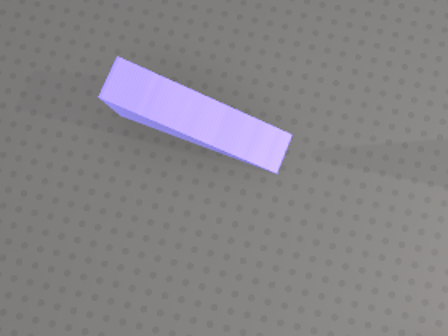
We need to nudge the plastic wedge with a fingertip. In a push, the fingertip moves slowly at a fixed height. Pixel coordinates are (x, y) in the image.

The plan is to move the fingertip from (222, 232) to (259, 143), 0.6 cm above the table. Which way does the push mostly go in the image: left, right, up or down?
up

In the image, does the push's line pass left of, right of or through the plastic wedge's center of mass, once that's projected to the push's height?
Right of it

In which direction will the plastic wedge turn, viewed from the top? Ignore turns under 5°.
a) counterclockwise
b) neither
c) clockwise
a
